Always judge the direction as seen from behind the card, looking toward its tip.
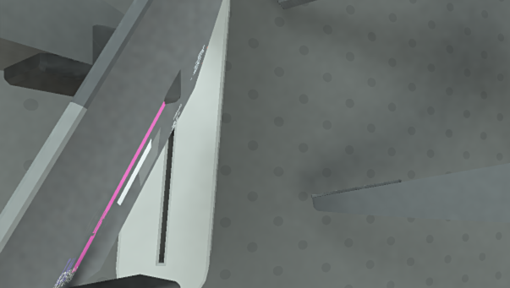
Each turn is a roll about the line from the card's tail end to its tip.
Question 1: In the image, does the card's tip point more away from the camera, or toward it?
away
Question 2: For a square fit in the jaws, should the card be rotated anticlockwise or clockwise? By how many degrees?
anticlockwise, 24.0°
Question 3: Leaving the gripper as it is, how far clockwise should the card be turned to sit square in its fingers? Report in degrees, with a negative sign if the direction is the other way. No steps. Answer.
-24.0
